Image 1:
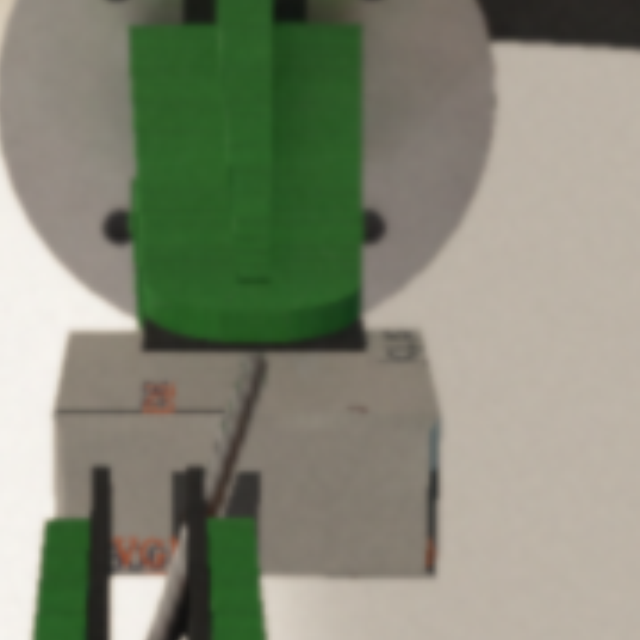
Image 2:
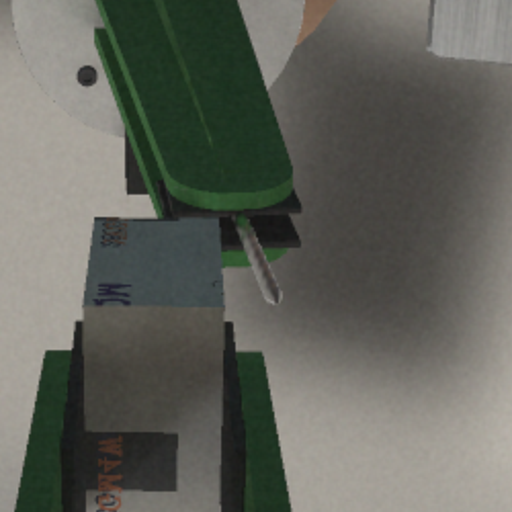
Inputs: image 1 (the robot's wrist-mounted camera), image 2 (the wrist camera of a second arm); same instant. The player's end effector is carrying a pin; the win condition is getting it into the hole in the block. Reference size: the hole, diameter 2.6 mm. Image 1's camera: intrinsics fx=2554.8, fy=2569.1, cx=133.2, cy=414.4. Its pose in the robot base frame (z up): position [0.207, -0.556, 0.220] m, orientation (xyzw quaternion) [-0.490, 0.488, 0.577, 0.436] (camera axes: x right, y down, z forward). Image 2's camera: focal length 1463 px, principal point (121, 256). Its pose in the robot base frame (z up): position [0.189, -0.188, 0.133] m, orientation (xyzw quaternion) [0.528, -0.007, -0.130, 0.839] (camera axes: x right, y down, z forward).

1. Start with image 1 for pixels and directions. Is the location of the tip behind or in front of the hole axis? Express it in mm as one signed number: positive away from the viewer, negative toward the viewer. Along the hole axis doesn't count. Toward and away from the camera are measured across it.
-16.9

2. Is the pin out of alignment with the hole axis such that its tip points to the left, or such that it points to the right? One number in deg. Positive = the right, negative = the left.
8

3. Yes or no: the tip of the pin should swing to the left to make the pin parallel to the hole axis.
Yes

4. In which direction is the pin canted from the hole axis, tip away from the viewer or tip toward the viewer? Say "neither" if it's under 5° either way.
neither

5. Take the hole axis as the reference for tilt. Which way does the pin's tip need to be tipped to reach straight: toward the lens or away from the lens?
Away from the lens, by 4°.

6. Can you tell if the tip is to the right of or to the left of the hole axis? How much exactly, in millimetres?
Right, 5.4 mm

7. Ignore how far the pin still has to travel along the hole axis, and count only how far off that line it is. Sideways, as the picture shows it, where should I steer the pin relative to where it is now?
Further left
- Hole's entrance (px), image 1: (194, 519)
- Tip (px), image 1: (260, 354)
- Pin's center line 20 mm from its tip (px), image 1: (225, 456)
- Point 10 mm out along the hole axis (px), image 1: (193, 565)
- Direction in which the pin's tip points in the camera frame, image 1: [0.17, -0.39, 0.90]
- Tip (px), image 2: (277, 304)
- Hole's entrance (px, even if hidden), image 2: (142, 367)
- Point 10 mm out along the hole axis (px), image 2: (144, 330)
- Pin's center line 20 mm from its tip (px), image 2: (258, 260)
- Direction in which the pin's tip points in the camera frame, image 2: [0.03, 0.28, -0.96]
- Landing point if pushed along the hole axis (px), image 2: (280, 330)
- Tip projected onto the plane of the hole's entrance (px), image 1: (259, 326)

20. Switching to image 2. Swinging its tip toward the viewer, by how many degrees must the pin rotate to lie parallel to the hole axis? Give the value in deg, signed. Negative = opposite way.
-8

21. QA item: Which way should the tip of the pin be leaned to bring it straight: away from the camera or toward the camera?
The tip should be leaned 8° away from the camera.
